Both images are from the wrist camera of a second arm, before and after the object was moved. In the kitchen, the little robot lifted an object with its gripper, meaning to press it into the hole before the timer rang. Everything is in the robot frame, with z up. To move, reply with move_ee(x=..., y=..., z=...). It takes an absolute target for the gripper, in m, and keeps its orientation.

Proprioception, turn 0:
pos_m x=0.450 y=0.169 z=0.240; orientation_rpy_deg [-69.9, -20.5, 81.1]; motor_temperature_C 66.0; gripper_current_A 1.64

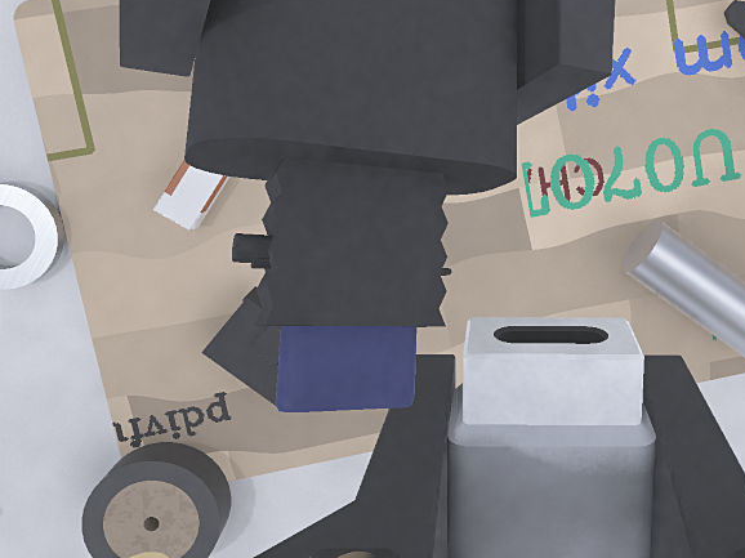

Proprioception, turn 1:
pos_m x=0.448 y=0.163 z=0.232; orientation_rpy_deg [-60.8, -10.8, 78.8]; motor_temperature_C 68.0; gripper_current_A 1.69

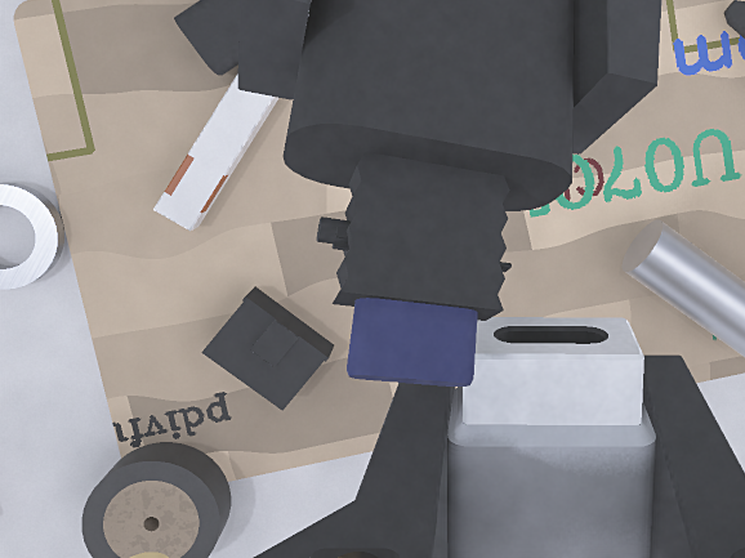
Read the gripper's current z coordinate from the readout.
0.232 m
